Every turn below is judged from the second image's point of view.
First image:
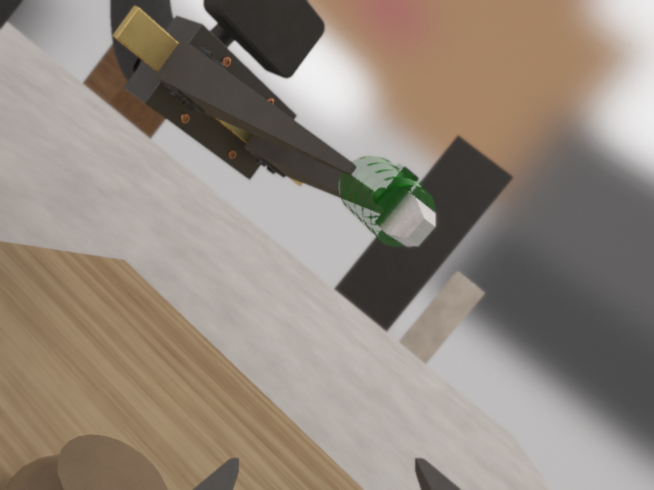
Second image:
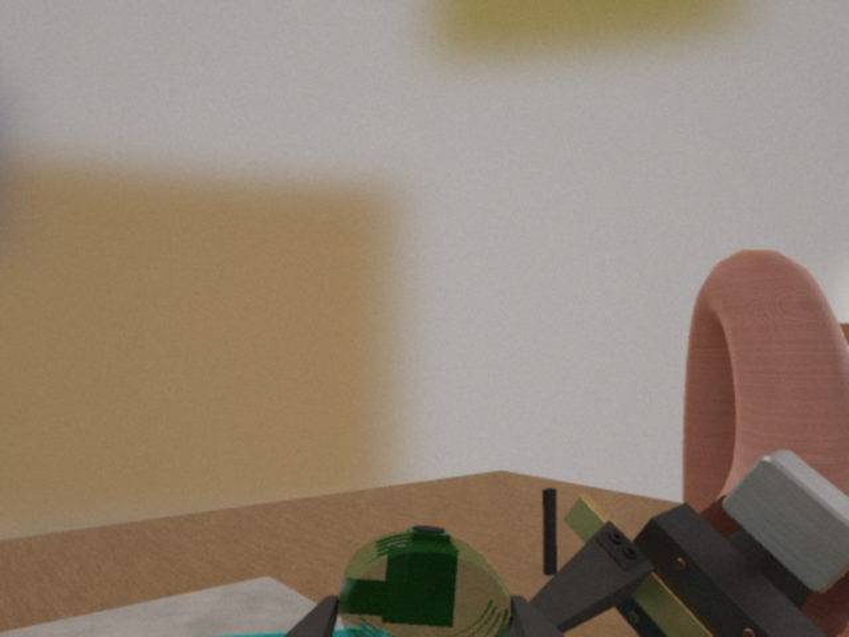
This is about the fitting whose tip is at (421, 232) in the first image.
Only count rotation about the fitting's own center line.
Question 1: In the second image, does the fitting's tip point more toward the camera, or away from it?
Away
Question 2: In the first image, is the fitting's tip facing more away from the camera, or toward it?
Toward
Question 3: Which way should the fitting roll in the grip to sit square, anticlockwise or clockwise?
Anticlockwise
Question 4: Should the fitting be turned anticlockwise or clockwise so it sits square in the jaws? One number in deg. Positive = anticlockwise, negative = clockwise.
5
